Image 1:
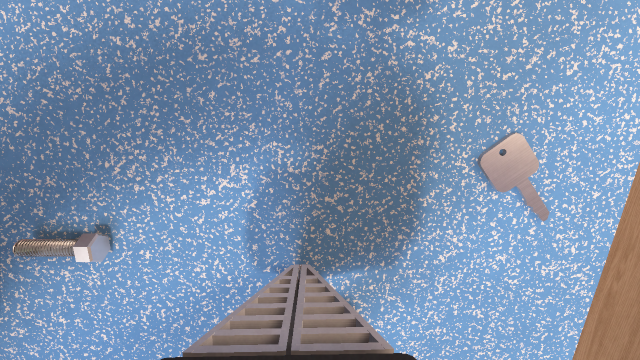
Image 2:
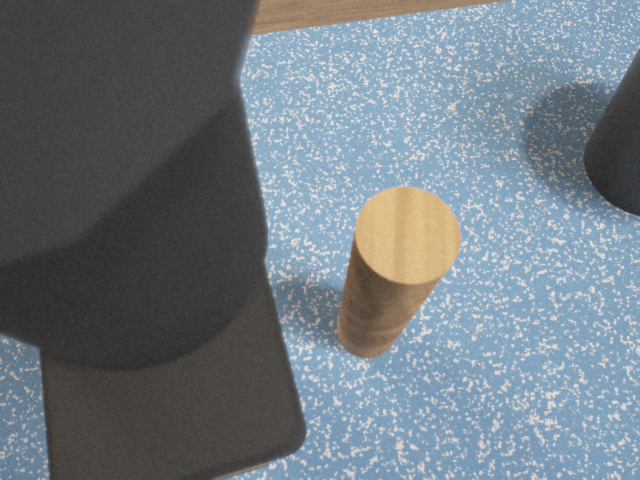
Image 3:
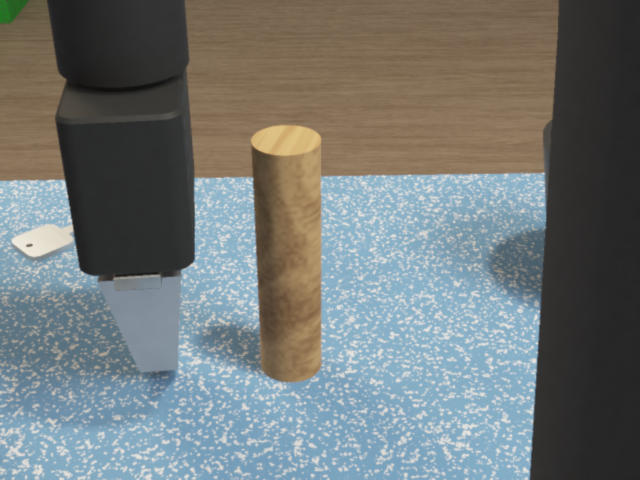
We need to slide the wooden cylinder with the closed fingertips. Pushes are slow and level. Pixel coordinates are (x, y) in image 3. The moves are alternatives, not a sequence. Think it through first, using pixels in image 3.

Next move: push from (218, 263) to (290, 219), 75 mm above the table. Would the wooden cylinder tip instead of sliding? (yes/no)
Center of mass: (289, 259)
The push is 75 mm up, and the edge of the base is 14 mm past the center of mass.
Tipping takes table friction over about 0.2, and most tables have more.
Answer: yes

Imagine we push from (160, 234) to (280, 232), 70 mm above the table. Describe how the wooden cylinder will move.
Center of mass: (289, 259)
The push is 70 mm up, and the edge of the base is 14 mm past the center of mass.
Tipping takes table friction over about 0.2, and most tables have more.
Answer: It starts to tip over.
